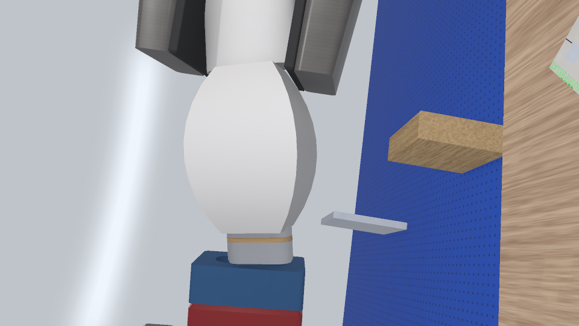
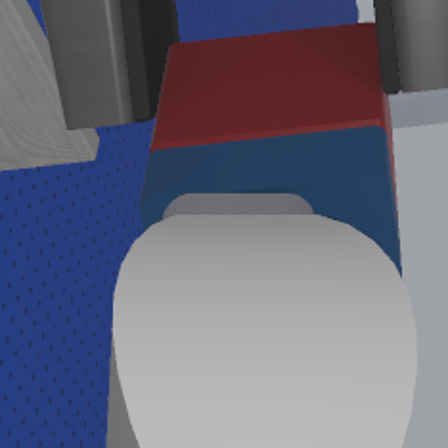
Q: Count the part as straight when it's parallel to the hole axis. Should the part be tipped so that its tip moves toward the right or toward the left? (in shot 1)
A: Its tip should move toward the left.
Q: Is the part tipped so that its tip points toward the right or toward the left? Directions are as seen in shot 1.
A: Its tip points toward the right.
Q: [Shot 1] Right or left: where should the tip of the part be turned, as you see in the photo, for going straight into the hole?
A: left
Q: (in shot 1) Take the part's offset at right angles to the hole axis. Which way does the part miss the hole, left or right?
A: right
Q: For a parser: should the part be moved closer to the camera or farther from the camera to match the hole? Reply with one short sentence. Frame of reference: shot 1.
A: It should be moved farther from the camera.
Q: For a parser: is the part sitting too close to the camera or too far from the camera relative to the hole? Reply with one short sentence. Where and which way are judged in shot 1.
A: It is too close to the camera.
